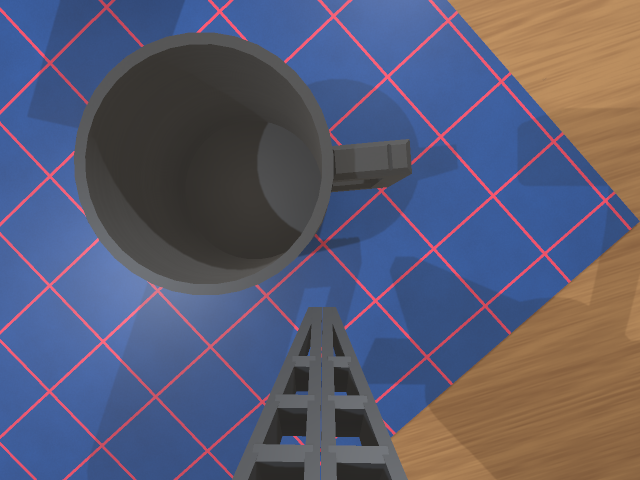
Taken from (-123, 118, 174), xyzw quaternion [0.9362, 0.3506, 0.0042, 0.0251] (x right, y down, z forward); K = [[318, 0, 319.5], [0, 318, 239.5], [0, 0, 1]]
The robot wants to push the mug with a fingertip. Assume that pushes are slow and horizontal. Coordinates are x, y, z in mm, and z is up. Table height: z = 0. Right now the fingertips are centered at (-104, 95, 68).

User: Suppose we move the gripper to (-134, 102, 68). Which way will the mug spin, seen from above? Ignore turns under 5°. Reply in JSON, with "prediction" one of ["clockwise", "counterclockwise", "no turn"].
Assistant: {"prediction": "no turn"}

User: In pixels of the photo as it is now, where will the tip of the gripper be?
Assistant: (267, 240)
